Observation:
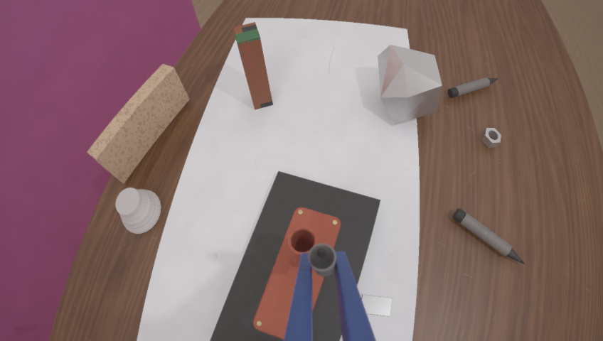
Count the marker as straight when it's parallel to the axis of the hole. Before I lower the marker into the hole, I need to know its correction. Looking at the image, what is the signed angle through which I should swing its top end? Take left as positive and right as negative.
-2°
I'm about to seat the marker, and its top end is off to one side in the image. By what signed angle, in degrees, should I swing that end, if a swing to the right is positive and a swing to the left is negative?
2°
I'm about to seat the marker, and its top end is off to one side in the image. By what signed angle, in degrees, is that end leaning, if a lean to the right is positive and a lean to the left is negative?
-2°
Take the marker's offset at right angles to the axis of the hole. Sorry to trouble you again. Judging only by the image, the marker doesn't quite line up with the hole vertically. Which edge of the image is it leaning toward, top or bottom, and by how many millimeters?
Bottom, 18 mm
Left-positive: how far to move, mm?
13 mm
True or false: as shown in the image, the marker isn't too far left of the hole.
True
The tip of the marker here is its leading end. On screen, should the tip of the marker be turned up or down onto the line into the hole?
down
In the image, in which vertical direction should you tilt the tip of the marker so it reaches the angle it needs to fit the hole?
Down
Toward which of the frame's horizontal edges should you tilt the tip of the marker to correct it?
Toward the bottom edge
